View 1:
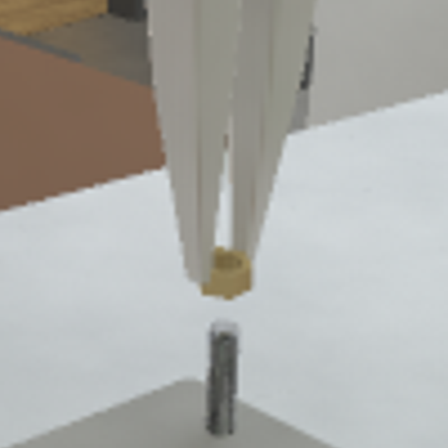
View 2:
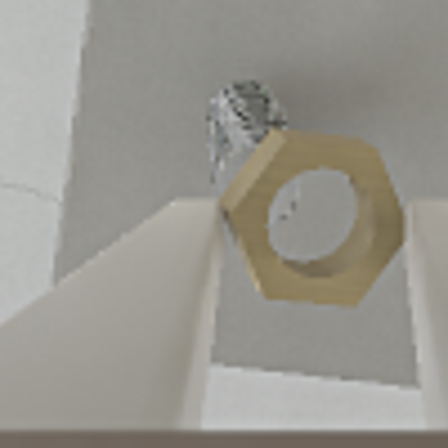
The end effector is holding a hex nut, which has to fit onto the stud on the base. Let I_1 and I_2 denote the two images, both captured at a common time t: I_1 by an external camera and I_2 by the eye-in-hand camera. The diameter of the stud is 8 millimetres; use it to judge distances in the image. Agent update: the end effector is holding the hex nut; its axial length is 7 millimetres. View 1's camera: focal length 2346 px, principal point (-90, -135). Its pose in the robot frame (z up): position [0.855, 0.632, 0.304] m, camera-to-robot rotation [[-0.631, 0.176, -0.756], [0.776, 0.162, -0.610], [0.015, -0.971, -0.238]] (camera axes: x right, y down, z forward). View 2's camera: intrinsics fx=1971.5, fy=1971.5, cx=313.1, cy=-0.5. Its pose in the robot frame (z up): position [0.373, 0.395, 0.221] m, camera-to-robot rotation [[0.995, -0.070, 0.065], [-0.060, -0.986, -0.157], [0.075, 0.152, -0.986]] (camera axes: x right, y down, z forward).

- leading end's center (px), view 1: (223, 284)
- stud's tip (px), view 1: (224, 326)
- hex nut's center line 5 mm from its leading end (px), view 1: (223, 267)
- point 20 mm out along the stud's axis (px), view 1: (228, 252)
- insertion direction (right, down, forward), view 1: [-0.02, 0.97, 0.24]
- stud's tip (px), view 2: (258, 185)
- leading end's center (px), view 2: (304, 208)
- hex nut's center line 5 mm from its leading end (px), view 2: (317, 219)
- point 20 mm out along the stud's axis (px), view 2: (270, 247)
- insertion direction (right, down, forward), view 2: [-0.07, -0.15, 0.99]
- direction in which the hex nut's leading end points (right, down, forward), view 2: [-0.20, -0.07, 0.98]
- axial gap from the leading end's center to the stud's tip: 12.6 mm
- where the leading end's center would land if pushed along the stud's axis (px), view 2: (294, 172)
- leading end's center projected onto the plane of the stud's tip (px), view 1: (220, 331)
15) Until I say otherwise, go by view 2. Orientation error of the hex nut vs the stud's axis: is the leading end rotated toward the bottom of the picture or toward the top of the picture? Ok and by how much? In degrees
down, 5 deg
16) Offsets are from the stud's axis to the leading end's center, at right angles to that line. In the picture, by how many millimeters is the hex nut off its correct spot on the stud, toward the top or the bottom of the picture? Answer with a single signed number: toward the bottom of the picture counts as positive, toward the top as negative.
-1.1 mm
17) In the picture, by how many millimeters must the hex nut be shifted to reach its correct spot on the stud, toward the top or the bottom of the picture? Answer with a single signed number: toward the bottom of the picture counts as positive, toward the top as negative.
+1.1 mm
